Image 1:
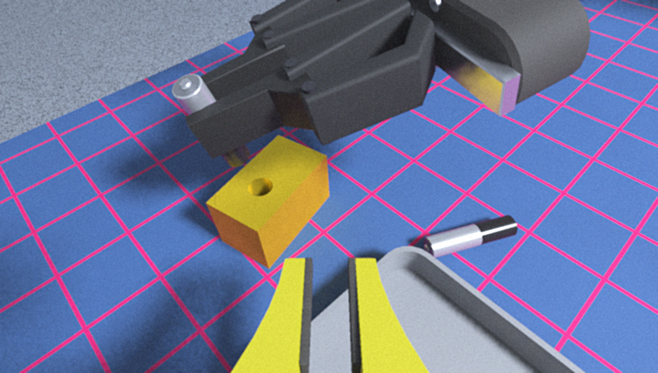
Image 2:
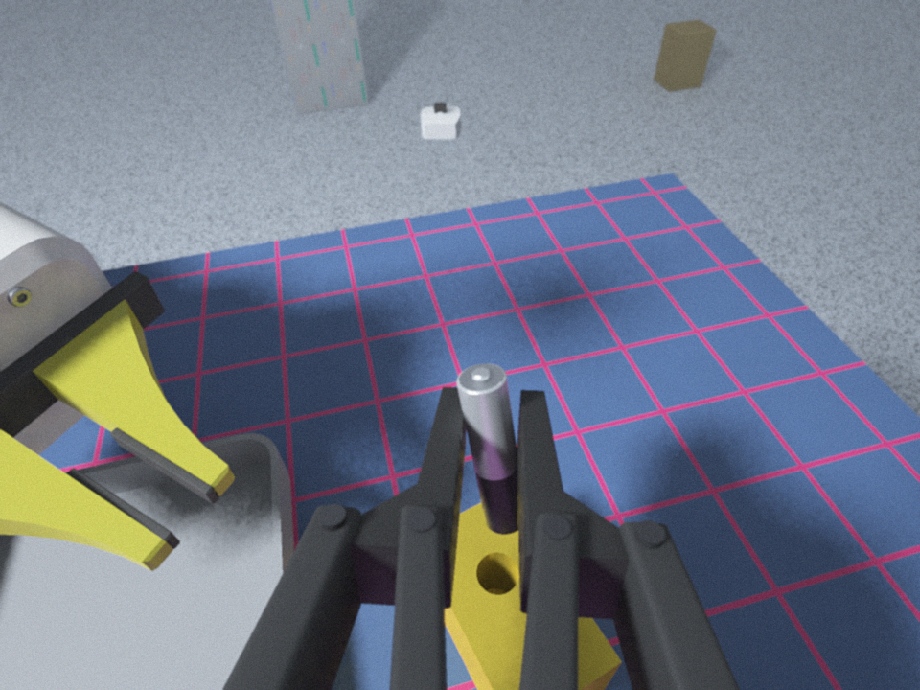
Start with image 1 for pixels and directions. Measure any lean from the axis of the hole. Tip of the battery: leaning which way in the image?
Right

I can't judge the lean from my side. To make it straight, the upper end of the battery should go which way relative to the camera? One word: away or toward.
away

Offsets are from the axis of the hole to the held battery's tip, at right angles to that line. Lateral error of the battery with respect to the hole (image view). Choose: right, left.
Left

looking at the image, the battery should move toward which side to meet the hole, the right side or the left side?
the right side
